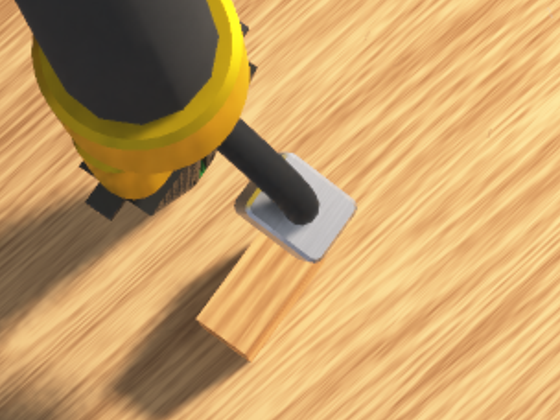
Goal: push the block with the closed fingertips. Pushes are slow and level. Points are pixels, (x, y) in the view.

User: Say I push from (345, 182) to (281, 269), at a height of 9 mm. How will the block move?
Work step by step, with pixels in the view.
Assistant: In the view, it goes mostly down.
The center of mass is at (262, 289).
The push's line passes through the center of mass.
Pushing down, through the center of mass, slides it with almost no turn.
Answer: It slides along with almost no turn.
